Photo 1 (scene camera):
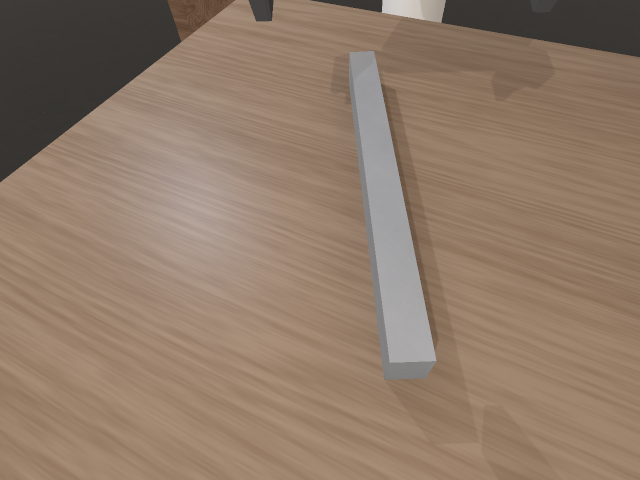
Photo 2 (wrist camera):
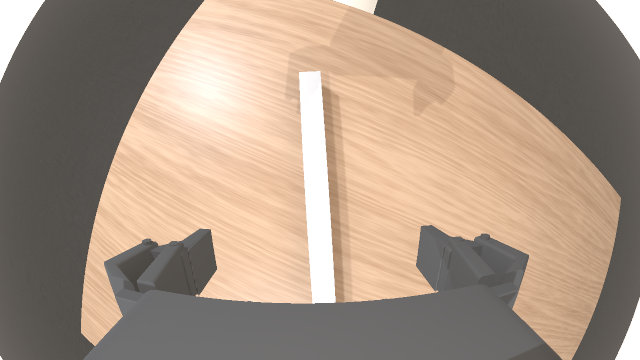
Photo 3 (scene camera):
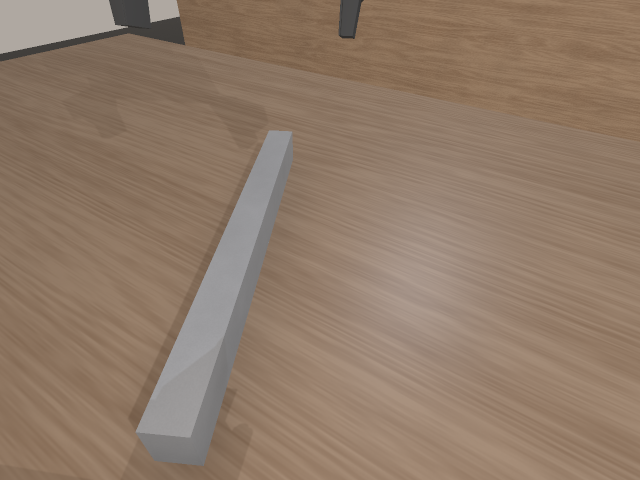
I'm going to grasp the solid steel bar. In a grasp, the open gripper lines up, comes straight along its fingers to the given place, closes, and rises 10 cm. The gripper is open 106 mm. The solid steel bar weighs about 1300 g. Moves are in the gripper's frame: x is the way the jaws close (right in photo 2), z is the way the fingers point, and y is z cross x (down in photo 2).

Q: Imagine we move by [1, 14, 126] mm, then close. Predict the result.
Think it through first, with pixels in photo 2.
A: Open fingertips: [263, 208] and [370, 207]
Their height above the table: 10 mm
Way in: clear.
The fingers overlap it by 22 mm from their tips.
Width at the pads: 22 mm
Once gripped, the pads press on it head-on.
Weight: about 1300 g
Center of mass: [317, 208]
The pads can hold that.
Answer: It's held firmly, and lifts cleanly.
